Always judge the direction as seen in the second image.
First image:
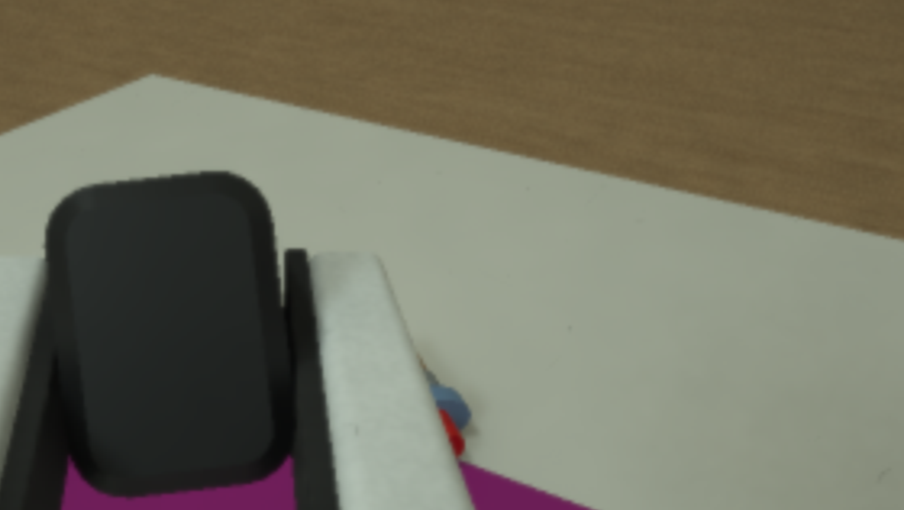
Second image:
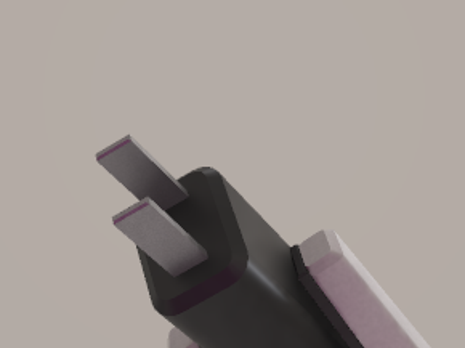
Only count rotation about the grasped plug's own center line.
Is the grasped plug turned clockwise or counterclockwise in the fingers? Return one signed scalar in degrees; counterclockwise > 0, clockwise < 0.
-6
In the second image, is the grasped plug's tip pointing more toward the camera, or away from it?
Toward
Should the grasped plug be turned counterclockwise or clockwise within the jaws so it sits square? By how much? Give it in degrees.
Counterclockwise, 6°
